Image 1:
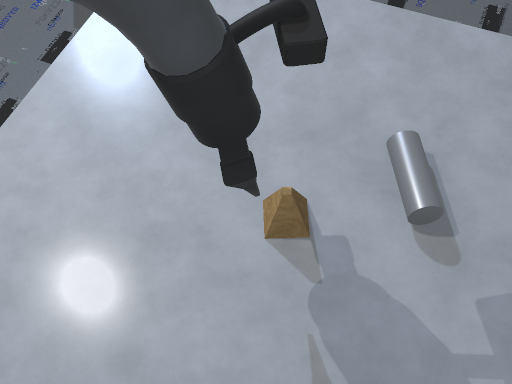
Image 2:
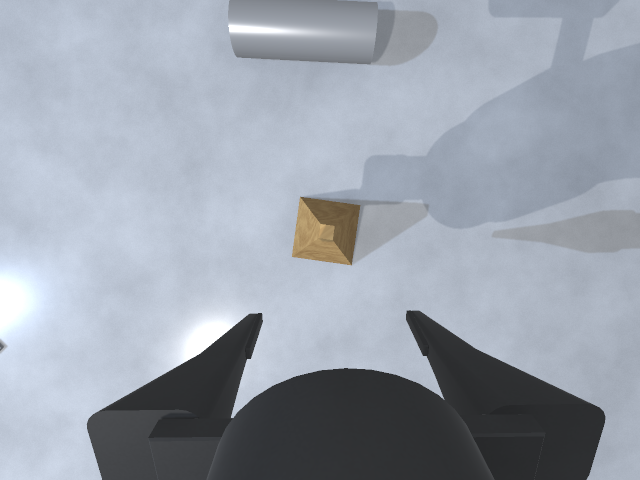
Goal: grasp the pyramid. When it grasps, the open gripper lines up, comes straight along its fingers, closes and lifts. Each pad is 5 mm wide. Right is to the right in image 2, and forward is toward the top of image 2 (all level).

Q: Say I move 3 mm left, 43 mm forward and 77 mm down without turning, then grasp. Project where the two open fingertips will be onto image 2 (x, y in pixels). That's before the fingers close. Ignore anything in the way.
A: (278, 221) and (372, 219)

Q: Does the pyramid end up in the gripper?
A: Yes

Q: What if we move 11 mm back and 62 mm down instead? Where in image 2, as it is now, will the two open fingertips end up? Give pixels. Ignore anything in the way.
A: (281, 306) and (380, 305)

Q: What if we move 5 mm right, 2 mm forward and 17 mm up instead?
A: (267, 323) and (429, 320)
